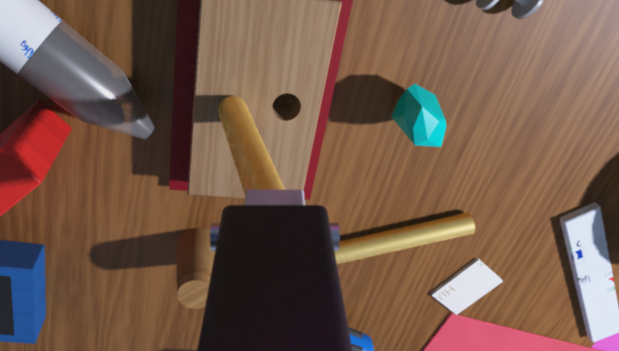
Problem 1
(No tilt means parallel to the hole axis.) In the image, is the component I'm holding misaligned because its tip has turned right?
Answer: No

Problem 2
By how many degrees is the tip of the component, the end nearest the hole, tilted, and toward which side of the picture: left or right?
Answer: 6.5° to the left

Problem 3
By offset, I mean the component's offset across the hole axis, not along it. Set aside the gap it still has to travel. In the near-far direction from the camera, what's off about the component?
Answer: It's too near the camera.

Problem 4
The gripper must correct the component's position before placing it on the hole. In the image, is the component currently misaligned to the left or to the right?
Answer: To the left

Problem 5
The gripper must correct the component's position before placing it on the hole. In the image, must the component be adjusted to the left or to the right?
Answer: To the right
